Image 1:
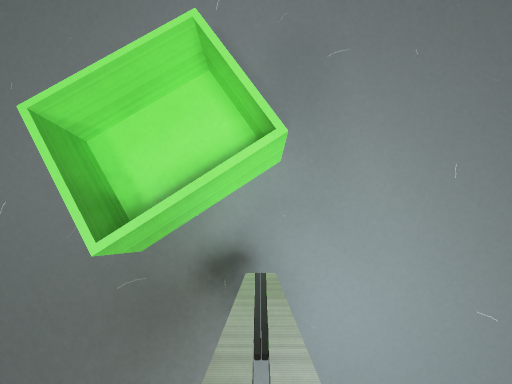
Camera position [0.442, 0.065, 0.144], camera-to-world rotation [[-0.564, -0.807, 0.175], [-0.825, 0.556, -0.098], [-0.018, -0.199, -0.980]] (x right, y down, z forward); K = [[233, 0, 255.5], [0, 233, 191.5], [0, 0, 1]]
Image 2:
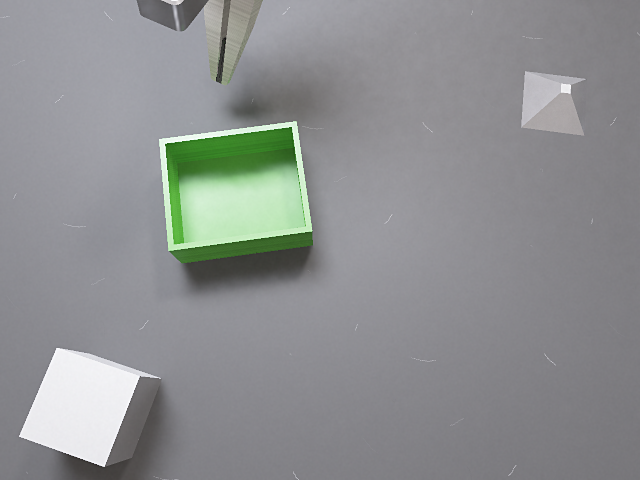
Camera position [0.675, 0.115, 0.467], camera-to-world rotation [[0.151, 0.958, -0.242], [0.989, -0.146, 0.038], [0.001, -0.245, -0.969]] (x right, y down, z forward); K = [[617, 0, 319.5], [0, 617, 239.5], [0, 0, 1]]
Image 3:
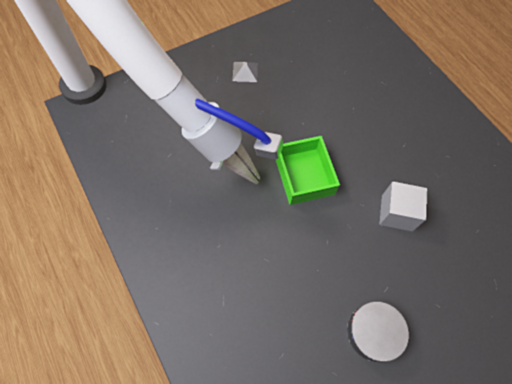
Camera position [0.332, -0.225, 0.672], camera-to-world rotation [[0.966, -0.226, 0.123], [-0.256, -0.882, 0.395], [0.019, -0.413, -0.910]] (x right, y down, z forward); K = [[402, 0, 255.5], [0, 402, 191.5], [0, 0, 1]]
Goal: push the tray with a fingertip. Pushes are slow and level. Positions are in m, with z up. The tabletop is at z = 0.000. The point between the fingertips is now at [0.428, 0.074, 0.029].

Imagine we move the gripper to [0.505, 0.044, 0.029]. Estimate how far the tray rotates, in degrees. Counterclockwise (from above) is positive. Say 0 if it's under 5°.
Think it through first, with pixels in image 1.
The push goes from [260, 275] to [225, 118].
In image 1, it goes mostly up.
The center of mass is at [170, 141]. Projected to the push's height, it's at [161, 131].
The push's line passes right of the center of mass.
Pushing up, right of the center of mass, turns it counterclockwise.
Answer: 24
